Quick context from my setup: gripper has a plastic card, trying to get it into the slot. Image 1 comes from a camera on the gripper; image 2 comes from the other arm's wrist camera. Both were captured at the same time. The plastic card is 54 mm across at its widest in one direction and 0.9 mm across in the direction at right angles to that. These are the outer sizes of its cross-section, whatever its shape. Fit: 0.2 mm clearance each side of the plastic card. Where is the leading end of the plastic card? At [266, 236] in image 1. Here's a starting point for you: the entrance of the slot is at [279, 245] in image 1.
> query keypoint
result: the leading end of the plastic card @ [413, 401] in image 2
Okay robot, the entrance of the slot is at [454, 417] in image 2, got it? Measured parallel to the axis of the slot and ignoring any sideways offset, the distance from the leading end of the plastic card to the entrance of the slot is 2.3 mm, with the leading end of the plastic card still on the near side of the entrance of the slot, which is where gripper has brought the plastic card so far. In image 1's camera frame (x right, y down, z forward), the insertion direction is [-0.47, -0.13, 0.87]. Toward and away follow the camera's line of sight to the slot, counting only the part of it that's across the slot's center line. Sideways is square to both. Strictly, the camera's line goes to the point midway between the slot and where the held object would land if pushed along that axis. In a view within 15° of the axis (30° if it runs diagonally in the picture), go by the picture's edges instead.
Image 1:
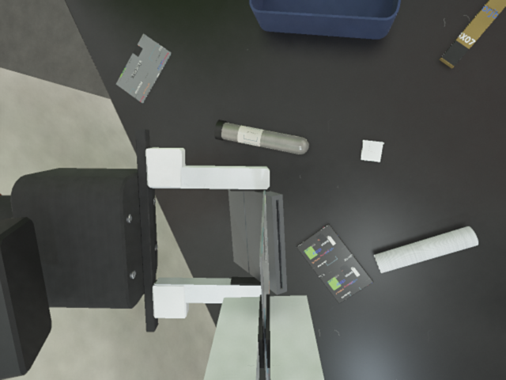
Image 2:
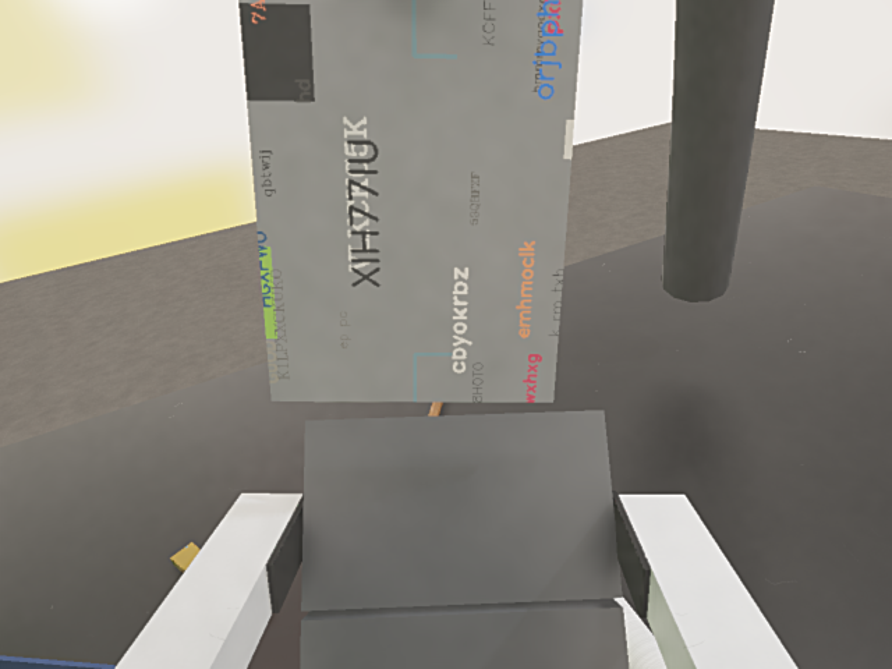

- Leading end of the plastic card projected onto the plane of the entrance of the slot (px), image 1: [264, 235]
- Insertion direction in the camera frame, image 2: [0.04, 0.97, -0.23]
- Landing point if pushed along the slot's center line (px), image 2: [413, 413]

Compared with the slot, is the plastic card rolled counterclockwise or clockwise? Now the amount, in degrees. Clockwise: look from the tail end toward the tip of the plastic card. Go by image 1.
0 deg

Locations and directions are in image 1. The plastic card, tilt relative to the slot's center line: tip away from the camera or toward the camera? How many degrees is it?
25 deg away

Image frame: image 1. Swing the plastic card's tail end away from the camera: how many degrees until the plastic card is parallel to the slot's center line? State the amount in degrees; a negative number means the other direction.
25

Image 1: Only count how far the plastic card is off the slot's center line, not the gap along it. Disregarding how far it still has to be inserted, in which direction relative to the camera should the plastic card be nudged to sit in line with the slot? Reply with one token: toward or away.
away

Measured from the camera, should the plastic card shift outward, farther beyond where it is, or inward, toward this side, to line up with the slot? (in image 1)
Outward
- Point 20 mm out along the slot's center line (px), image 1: [299, 256]
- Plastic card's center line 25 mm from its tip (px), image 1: [266, 255]

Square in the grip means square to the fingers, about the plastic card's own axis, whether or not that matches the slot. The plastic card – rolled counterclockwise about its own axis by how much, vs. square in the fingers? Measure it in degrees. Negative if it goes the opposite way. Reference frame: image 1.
0

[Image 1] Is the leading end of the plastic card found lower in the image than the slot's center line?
No

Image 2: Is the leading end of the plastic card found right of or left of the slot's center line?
Left

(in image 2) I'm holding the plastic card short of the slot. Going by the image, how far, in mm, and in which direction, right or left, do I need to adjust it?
8 mm, right
